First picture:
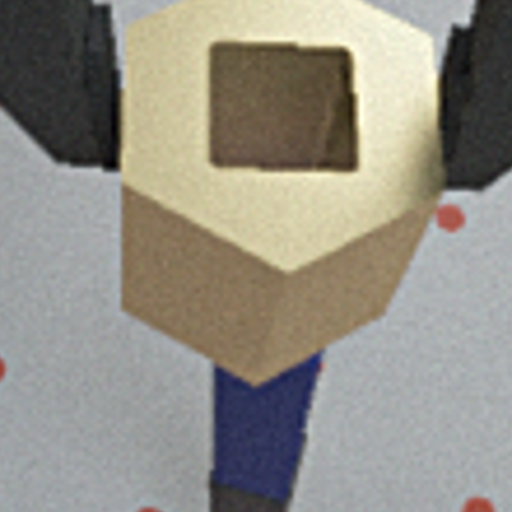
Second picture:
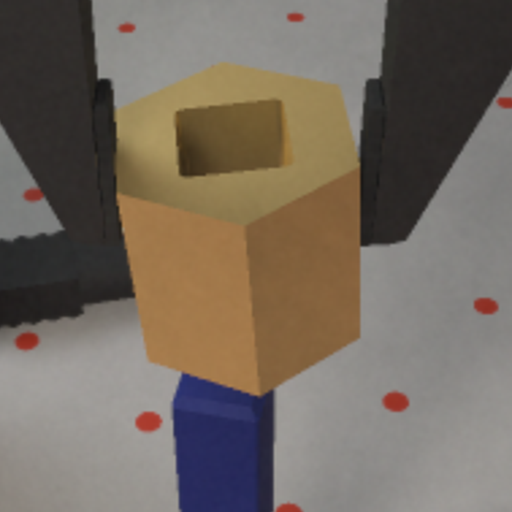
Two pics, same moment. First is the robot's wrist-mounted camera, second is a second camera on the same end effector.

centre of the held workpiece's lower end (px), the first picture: [252, 245]
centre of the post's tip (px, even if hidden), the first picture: [278, 300]
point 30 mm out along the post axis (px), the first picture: [293, 179]
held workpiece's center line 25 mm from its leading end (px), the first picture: [278, 124]
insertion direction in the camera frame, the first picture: [-0.05, 0.39, 0.92]
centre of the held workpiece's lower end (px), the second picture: [248, 307]
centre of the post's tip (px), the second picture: [224, 375]
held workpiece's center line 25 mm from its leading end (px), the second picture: [234, 159]
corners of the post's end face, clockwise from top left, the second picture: [197, 343], [268, 354], [253, 409], [178, 396]
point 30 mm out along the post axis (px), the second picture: [220, 213]
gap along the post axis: 13.8 mm
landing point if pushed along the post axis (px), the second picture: [248, 377]
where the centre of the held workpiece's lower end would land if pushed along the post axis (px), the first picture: [248, 295]
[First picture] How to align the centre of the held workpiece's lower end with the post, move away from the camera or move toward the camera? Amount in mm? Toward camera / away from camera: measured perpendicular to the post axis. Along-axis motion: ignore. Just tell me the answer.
toward, 0.3 mm
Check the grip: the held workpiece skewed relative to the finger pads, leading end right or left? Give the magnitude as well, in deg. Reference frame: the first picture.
left, 4.3°
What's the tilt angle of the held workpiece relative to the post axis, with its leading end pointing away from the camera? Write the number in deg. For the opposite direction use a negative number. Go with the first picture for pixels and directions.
-0.9
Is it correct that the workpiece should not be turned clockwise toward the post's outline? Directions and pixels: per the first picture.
No
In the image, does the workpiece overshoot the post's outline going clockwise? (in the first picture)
No.
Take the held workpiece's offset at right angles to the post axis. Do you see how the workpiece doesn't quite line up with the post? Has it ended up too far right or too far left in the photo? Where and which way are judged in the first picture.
It's ended up too far left.
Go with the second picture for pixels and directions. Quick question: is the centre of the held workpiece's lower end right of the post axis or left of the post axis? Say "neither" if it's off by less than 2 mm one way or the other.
right
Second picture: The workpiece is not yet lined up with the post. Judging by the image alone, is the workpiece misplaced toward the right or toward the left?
Toward the right
